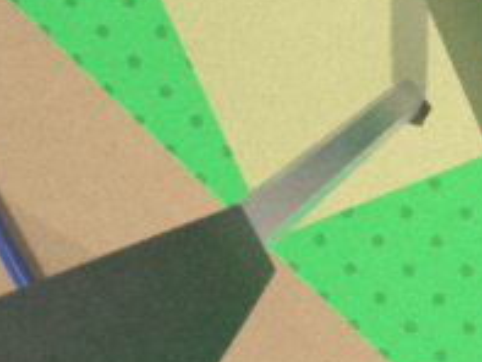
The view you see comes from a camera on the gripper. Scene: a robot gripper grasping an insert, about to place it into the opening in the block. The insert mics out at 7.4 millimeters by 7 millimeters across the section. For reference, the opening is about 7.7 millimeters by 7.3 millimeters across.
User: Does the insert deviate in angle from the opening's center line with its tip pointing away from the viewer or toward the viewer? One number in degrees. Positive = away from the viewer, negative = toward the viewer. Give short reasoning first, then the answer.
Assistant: If it were straight, the insert would be seen about 24° from end-on
It's seen about 23° from end-on
Its tail end leans 24 - 23 = 1° toward the viewer, so its tip points away from the viewer
Answer: 1
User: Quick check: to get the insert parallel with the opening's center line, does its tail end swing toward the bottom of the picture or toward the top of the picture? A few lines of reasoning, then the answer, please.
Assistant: Tip at x=407, y=97
50 mm back along its center line: x=296, y=188
If it were straight, that would be at x=264, y=146
The difference has a component of 51.2 px toward the bottom of the picture
At about 7.01 px/mm, that's 51.2 / 7.01 = 7.3 mm
Its tail end leans asin(7.3 / 50) = 8° that way, so its tip points toward the top of the picture
Answer: Up
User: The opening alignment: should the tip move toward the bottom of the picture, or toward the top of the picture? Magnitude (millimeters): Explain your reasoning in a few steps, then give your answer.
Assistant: Tip at x=407, y=97, opening at x=413, y=108
Gap along the axis ≈ 0.7 mm
Pushed straight in, it lands at x=408, y=96
Its miss has a component of 12.8 px toward the top of the picture
Scale that way ≈ 4.92 px/mm
Offset = 12.8 / 4.92 = 2.6 mm
Answer: Down, 2.6 mm
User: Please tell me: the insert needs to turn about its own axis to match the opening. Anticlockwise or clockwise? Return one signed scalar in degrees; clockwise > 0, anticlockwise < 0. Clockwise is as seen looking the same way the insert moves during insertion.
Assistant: 2
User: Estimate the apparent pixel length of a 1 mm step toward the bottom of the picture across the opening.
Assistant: 4.9
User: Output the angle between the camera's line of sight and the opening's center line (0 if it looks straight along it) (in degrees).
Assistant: 24 deg
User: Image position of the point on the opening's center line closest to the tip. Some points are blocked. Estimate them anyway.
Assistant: x=411, y=109
